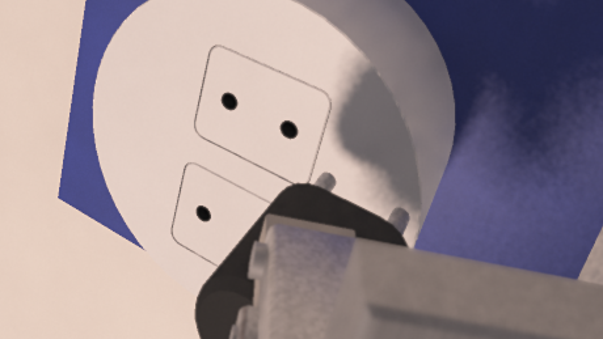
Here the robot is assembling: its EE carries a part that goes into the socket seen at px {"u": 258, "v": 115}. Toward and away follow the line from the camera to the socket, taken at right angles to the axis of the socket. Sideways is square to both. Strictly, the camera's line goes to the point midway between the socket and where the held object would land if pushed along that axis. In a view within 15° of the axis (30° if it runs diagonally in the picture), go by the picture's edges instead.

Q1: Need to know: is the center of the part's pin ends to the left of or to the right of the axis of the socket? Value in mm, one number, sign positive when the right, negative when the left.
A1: 33.5
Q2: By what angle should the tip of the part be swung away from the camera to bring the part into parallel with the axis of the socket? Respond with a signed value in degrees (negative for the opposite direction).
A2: 0
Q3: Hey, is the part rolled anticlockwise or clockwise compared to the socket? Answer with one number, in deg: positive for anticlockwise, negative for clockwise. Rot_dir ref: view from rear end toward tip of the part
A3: 0
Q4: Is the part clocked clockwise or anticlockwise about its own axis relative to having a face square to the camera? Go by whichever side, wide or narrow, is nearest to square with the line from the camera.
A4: anticlockwise
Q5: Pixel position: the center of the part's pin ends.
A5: (364,196)
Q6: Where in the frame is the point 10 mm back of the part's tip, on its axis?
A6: (350,219)
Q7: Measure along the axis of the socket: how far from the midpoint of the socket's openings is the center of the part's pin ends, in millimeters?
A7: 10.5 mm
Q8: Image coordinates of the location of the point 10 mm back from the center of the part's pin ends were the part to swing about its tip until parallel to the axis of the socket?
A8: (350,219)
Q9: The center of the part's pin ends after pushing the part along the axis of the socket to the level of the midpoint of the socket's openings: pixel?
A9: (376,175)
